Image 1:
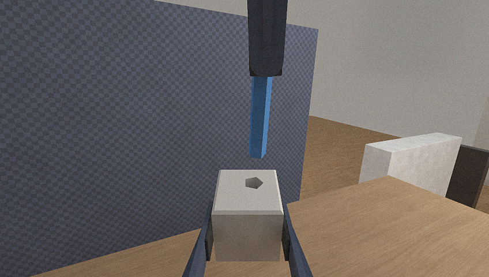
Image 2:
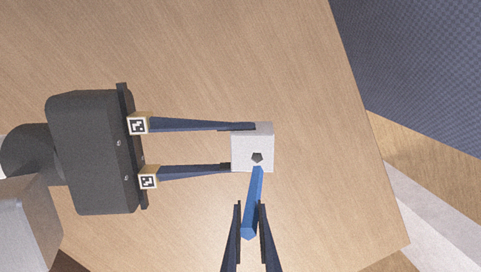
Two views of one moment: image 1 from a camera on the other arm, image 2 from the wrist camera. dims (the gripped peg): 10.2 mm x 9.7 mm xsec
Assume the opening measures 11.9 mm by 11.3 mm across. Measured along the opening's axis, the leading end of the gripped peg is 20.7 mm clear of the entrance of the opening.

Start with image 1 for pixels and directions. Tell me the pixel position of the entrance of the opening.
[253, 182]
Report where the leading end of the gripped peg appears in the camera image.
[256, 153]
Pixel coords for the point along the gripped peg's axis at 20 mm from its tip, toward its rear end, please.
[258, 123]
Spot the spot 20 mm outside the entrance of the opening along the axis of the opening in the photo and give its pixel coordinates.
[253, 155]
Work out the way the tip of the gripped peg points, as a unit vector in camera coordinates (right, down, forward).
[-0.03, 0.85, 0.52]
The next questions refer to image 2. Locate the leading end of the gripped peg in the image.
[257, 170]
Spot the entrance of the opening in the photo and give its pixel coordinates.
[256, 157]
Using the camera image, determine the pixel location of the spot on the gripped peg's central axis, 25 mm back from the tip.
[254, 187]
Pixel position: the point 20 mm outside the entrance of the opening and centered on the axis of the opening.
[256, 167]
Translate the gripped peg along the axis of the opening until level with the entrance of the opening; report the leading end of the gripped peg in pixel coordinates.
[257, 159]
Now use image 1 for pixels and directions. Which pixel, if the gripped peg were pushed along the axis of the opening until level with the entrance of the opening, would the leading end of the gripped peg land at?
[256, 181]
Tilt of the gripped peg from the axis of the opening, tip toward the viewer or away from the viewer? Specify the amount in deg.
4° away
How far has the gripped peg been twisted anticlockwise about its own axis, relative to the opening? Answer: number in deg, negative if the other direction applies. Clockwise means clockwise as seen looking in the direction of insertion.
7
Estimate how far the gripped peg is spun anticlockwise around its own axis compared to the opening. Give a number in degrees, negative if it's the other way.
7
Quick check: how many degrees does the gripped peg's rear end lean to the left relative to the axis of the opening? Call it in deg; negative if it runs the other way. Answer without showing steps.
-2
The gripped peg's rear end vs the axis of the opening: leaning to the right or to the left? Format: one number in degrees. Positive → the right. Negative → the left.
2
